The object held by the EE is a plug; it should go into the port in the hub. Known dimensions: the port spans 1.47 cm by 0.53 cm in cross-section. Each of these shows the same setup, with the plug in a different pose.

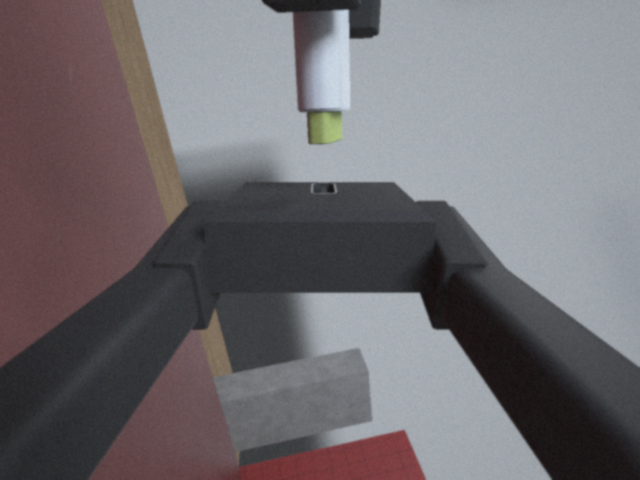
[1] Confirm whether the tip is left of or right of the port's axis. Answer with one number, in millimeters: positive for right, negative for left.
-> 0.5
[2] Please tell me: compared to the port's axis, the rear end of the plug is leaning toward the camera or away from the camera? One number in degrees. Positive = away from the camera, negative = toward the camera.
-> -0.1
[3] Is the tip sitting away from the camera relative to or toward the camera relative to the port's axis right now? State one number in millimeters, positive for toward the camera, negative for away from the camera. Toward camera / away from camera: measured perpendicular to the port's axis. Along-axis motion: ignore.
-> 6.6
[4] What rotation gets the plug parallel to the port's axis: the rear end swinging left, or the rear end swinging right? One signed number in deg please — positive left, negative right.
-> -2.3
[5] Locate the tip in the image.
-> (326,141)
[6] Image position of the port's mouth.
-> (323,188)
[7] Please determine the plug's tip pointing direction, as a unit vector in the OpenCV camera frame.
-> [0.04, 0.95, 0.30]
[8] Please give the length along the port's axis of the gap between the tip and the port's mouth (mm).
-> 11.5 mm

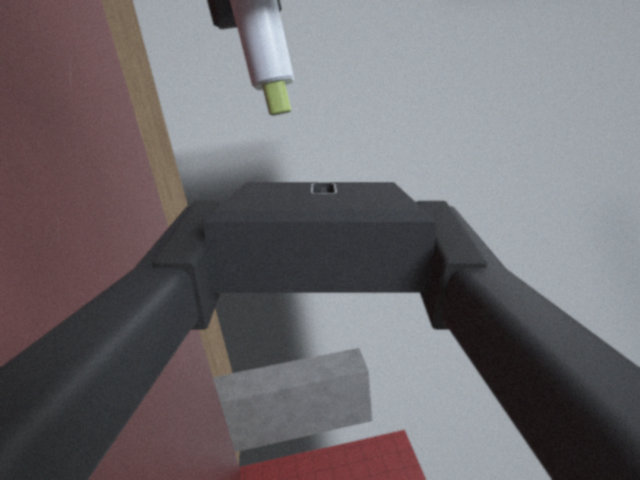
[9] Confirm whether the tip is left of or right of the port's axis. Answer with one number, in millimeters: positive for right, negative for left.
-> -10.0
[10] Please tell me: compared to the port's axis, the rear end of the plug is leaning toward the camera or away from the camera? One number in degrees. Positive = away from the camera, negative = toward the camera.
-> 1.1
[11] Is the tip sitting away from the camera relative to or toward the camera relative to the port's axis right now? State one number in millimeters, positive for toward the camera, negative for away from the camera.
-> -0.8
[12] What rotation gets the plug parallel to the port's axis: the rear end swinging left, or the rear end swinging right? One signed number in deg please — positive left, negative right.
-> -12.3
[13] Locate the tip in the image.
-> (281,113)
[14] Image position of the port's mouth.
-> (323,188)
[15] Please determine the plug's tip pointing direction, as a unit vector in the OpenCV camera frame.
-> [0.21, 0.93, 0.29]
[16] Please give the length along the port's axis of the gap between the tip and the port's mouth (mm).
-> 17.5 mm

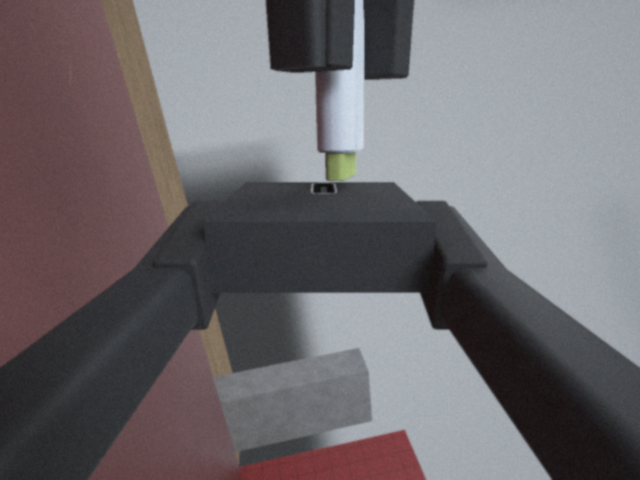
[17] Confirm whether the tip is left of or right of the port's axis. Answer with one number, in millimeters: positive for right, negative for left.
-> 4.3
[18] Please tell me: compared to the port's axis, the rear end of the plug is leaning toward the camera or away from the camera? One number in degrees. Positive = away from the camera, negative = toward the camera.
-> 1.7
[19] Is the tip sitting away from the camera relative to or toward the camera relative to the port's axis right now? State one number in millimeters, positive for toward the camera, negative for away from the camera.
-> -1.4
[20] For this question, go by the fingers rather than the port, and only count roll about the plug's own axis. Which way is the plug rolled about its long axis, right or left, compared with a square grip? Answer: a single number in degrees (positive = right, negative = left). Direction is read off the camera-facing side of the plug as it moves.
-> 22.1
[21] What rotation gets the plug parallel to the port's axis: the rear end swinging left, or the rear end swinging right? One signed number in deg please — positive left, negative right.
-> -1.5
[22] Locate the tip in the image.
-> (341,177)
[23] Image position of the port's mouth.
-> (323,188)
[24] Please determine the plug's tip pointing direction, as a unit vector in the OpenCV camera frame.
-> [0.03, 0.96, 0.27]
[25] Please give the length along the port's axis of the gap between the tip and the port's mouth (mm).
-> 2.4 mm

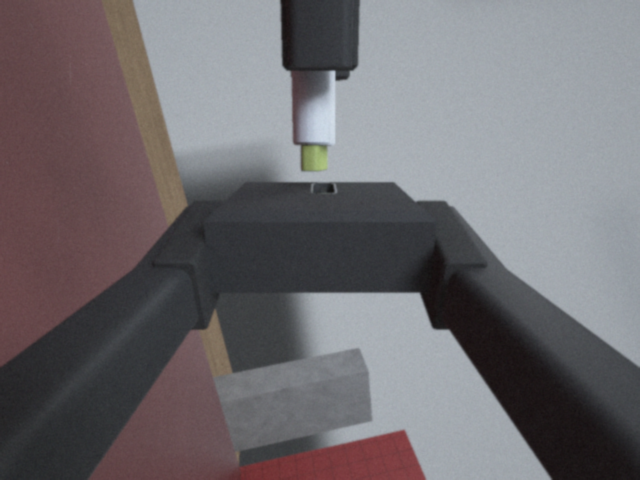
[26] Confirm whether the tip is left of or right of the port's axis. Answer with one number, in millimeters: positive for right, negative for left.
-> -2.3
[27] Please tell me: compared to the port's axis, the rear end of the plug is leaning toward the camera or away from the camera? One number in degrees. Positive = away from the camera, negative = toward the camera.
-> 5.4
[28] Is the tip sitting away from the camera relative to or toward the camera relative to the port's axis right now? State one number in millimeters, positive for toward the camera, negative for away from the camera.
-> -7.5
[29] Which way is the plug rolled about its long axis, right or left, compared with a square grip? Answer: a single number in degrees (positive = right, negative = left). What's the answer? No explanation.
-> -10.8
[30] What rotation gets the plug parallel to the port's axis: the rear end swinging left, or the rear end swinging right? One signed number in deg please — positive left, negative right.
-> -0.3
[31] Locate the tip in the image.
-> (314,170)
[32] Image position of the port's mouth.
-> (323,188)
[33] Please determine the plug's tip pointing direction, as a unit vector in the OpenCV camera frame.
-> [0.01, 0.98, 0.21]
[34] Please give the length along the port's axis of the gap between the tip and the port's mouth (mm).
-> 3.3 mm

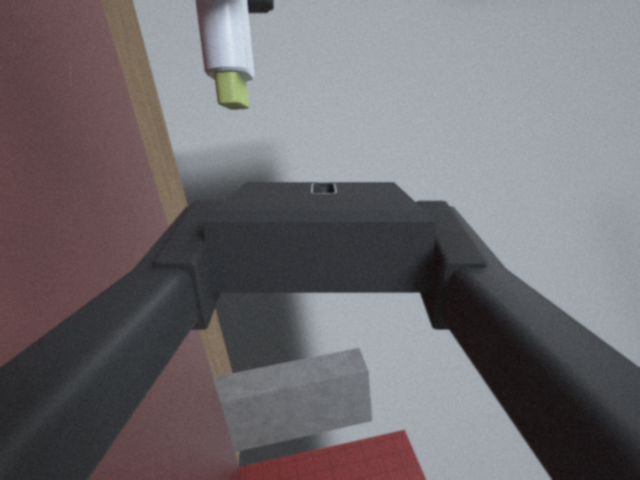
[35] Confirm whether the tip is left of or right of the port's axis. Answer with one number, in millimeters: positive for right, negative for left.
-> -20.5
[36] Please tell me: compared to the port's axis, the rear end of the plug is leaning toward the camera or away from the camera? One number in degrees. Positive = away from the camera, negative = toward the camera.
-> 4.8
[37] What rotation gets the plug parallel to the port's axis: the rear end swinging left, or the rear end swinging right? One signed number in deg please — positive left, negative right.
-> -3.7
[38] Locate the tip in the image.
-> (234,106)
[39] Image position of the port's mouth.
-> (323,188)
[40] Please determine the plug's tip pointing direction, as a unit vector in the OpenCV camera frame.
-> [0.07, 0.97, 0.23]
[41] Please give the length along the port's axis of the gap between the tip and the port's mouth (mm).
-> 19.0 mm

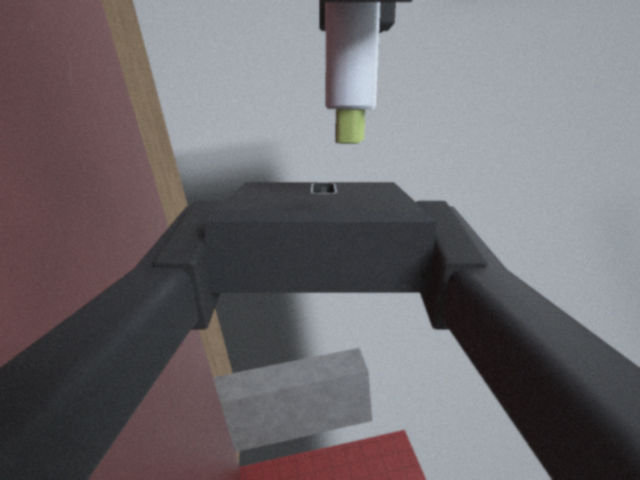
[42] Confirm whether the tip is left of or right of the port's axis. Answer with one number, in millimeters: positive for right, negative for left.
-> 5.9
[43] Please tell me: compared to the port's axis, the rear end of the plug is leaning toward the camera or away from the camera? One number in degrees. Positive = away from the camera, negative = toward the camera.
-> 0.0
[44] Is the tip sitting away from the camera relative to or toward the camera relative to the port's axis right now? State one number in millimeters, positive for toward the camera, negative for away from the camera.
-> 11.4
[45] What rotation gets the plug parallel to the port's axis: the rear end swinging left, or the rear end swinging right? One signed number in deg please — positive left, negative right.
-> 0.0
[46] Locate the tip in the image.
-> (350,141)
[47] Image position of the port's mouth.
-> (323,188)
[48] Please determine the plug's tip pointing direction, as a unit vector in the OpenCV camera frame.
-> [0.00, 0.95, 0.30]
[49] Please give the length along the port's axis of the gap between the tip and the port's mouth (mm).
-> 11.9 mm

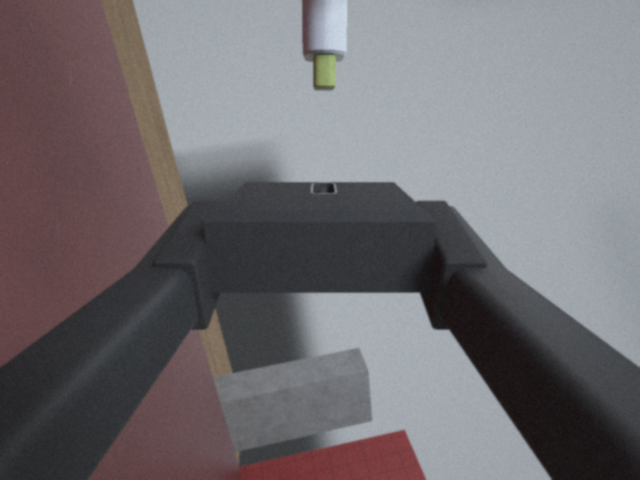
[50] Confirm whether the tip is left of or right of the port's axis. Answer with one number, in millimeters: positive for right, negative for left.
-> 0.0
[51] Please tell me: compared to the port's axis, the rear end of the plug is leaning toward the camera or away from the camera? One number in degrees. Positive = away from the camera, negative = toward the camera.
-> 0.0
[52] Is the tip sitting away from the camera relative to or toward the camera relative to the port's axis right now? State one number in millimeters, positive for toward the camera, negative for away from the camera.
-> 0.0
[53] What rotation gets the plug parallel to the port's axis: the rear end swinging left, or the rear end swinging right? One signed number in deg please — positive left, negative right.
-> 0.0
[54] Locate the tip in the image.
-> (324,88)
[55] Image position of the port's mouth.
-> (323,188)
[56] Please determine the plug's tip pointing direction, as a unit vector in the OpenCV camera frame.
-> [0.00, 0.95, 0.30]
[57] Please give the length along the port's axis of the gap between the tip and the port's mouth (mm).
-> 22.9 mm
